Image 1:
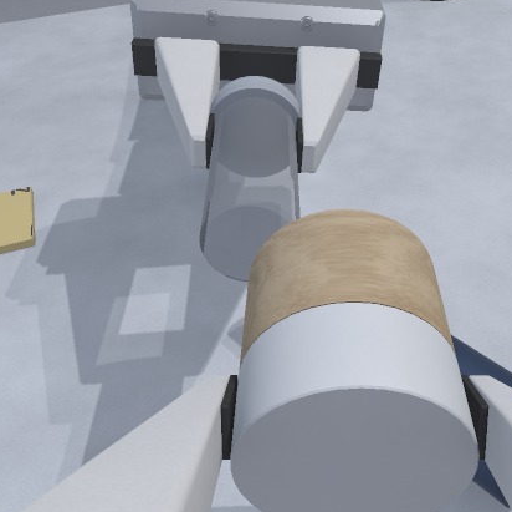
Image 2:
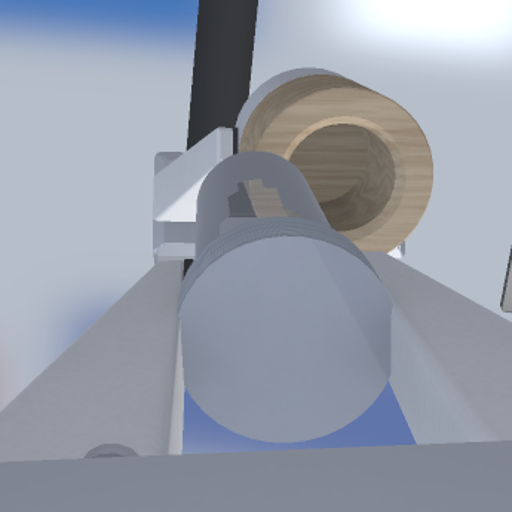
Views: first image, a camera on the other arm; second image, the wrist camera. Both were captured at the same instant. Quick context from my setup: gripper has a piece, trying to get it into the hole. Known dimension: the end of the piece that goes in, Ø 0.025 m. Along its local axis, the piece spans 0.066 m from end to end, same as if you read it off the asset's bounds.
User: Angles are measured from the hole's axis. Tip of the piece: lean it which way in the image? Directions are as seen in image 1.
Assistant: Left
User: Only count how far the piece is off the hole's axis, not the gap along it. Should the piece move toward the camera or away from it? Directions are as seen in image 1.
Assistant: away
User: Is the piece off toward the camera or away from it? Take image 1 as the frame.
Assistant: toward
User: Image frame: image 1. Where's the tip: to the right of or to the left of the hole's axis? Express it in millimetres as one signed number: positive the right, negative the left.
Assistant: -22
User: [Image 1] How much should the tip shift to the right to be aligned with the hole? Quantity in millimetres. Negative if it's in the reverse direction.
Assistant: 22
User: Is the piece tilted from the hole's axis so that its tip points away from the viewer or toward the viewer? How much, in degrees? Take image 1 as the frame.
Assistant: Away, 0.8 deg
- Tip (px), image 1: (250, 245)
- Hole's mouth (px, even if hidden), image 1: (341, 287)
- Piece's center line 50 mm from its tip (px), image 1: (254, 145)
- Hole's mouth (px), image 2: (342, 180)
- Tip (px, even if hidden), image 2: (254, 206)
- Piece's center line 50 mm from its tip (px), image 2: (275, 297)
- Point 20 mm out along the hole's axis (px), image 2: (362, 203)
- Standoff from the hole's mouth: 12 mm
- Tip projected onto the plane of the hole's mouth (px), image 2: (248, 192)
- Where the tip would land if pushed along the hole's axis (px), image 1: (247, 276)
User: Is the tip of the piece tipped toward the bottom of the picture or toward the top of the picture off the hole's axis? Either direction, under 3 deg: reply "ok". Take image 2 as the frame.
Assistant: ok
